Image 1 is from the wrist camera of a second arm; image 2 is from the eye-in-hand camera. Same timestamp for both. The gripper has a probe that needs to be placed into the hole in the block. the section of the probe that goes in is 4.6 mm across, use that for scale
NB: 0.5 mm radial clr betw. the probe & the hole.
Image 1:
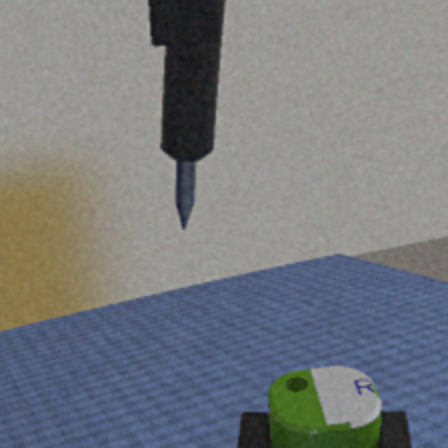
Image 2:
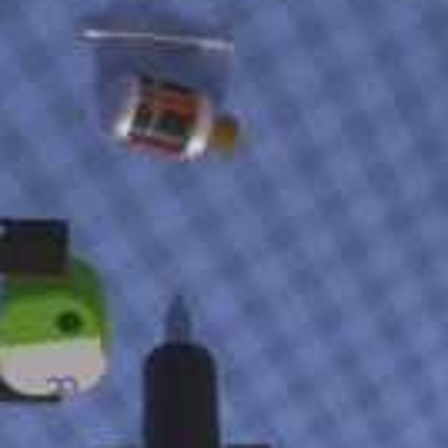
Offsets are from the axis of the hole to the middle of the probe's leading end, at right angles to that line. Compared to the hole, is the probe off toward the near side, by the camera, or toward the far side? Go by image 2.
Toward the near side, 25 mm.
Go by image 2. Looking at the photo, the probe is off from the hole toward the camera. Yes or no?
Yes
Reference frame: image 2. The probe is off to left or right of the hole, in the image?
Right
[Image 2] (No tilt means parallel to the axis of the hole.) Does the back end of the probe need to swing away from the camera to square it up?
No
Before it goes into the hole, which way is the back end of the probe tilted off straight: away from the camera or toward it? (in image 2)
The back end is tilted 6° away from the camera.
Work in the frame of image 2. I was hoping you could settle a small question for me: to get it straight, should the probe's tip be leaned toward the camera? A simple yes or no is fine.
No
